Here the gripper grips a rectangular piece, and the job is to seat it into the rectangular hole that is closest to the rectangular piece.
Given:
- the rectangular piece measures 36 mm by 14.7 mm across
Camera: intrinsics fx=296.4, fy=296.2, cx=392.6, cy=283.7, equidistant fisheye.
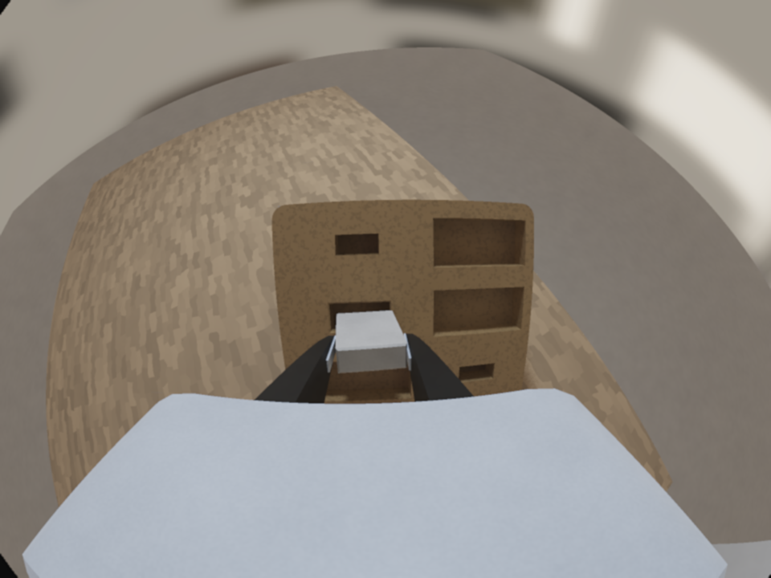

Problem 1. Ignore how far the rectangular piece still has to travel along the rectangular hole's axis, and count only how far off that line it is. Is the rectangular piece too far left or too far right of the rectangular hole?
right

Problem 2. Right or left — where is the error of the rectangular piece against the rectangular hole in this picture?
Right

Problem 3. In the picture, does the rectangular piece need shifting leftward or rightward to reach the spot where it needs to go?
It needs shifting leftward.

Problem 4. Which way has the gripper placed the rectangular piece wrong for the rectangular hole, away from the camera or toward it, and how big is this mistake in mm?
Away from the camera, 1.8 mm.

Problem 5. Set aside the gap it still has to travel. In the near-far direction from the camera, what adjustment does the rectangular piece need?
Move it nearer the camera.

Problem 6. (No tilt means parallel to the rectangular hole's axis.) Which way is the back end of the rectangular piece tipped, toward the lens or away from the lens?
Away from the lens

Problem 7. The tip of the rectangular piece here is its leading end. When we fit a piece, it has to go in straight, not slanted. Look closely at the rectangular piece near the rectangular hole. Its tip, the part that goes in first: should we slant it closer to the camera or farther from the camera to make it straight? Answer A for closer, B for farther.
B

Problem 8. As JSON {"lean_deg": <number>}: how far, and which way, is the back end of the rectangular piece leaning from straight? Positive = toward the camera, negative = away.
{"lean_deg": -5}

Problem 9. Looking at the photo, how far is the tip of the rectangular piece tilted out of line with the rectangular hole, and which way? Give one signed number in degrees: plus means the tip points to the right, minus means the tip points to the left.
-6°
